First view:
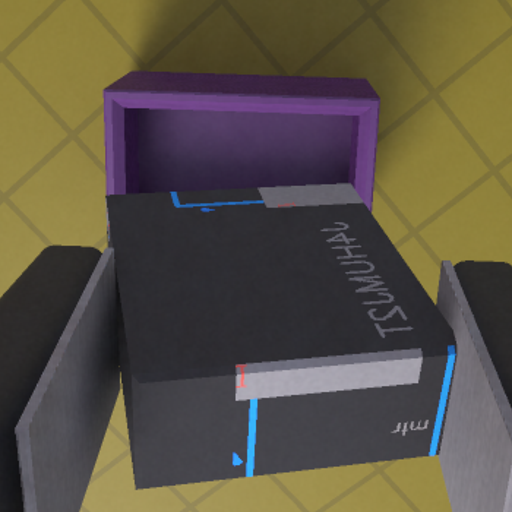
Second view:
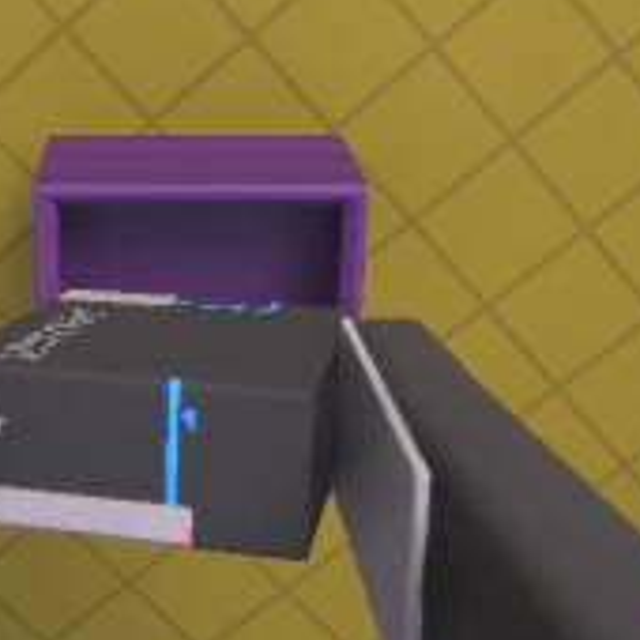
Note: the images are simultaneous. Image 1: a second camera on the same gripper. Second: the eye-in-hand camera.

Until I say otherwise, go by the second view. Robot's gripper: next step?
Swing the held block's back end 13° right and 13° farther from the camera, pivoting on its leading end. Then push it straight in.
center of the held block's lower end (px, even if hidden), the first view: (228, 235)
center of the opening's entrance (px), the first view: (239, 175)
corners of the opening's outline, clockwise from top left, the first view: (122, 109), (360, 117), (351, 239), (124, 230)
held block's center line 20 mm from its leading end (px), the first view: (254, 301)
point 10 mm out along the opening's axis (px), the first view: (236, 187)
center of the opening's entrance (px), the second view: (200, 281)
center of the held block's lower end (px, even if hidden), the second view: (208, 360)
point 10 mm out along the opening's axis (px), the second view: (202, 304)
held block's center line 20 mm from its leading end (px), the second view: (175, 396)
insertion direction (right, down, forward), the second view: [0.00, -0.35, 0.94]
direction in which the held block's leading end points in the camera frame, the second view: [0.24, -0.14, 0.96]
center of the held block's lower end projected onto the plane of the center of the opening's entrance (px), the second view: (199, 270)
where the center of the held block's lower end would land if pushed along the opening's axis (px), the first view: (239, 185)
